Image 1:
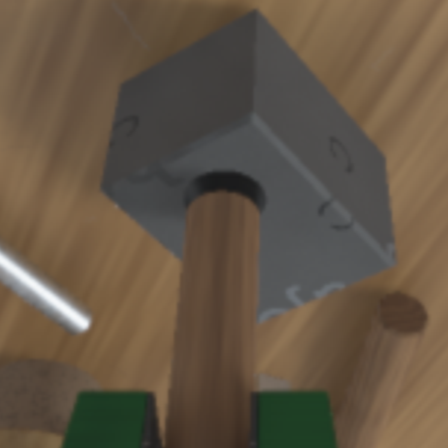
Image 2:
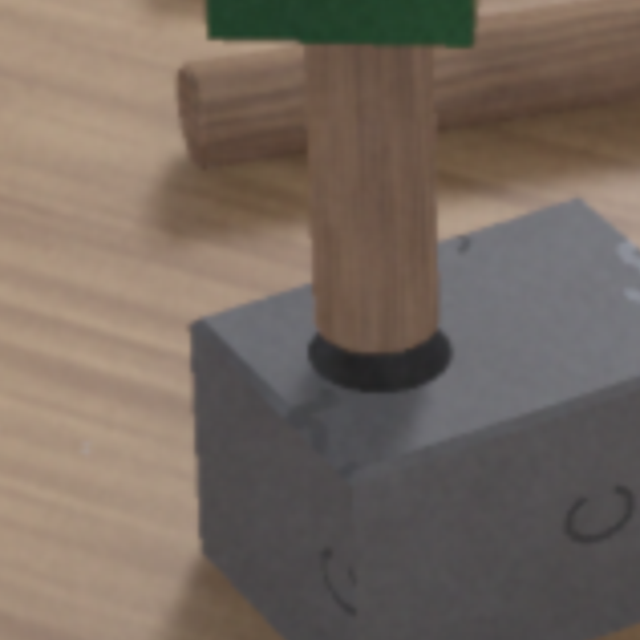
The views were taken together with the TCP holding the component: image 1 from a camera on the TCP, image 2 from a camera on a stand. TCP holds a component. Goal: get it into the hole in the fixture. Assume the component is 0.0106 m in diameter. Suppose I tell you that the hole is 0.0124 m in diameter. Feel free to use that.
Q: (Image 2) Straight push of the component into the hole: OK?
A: Yes. It's lined up and straight, so push it straight in.
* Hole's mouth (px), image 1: [224, 199]
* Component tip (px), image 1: [223, 213]
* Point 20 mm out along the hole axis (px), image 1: [217, 312]
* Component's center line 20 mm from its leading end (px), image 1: [215, 331]
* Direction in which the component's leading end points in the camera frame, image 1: [0.00, -0.62, 0.78]
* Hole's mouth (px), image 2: [380, 352]
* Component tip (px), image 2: [376, 323]
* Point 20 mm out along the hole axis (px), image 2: [373, 153]
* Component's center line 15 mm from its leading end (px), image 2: [372, 174]
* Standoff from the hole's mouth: 3.0 mm
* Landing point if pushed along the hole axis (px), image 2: [377, 352]
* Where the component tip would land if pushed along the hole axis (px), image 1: [224, 198]
